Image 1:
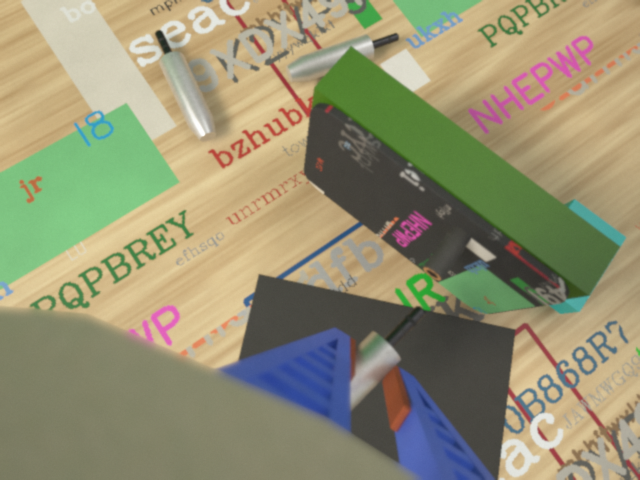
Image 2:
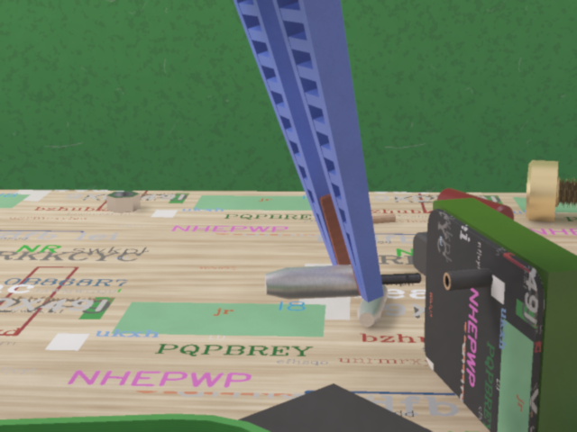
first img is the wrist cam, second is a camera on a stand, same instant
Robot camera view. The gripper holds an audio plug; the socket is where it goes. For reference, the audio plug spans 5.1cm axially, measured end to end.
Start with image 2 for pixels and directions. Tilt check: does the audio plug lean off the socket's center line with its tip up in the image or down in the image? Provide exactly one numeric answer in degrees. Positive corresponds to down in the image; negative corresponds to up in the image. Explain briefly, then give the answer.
Tip at (420, 278)
50 mm back along its center line: (267, 284)
If it were straight, that would be at (270, 291)
The difference has a component of 7.6 px up in the image
At about 3.15 px/mm, that's 7.6 / 3.15 = 2.4 mm
Its rear end leans asin(2.4 / 50) = 3° that way, so its tip points down in the image
Final answer: 3
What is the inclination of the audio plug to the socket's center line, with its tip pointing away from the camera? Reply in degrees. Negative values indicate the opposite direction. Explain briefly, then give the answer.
If it were straight, the audio plug would be seen about 70° from end-on
It's seen about 78° from end-on
Its rear end leans 78 - 70 = 8° away from the camera, so its tip points toward the camera
Final answer: -8
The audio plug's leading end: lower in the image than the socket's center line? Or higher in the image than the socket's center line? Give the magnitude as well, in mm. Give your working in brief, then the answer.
Tip at (420, 278), socket at (447, 281)
Gap along the axis ≈ 10.6 mm
Pushed straight in, it lands at (450, 275)
Its miss has a component of 5.5 px up in the image
Scale that way ≈ 3.03 px/mm
Offset = 5.5 / 3.03 = 1.8 mm
Final answer: Higher, 1.8 mm
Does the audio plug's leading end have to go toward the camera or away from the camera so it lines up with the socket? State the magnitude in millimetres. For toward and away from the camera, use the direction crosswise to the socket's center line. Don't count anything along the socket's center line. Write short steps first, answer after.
Image 2: tip at (420, 278), socket at (447, 281)
Image 1: tip at (422, 309), socket at (432, 273)
Let g be the gap along the axis, d the offset away from image 2's camera, and s the offset downward in image 2
s ≈ -1.8 mm
In image 2 it looks 8.4 mm out along the axis: 0.93 g + 0.37 d = 8.4
In image 1 it looks 3.4 mm across the axis (right is positive): -0.98 d + 0.2 s = 3.4
Solving: g = 10.6 mm, d = -3.8 mm
Final answer: Away, 3.8 mm
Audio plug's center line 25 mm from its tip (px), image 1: (357, 375)
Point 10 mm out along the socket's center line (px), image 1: (411, 301)
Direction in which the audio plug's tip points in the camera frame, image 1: [0.72, -0.66, 0.20]
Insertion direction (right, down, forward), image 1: [0.61, -0.76, 0.21]
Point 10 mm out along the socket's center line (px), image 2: (418, 283)
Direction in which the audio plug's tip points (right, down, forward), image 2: [1.00, -0.03, 0.08]
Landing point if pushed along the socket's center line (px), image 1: (443, 279)
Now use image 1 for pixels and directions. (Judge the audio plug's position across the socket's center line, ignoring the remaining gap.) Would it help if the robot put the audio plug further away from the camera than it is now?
Yes
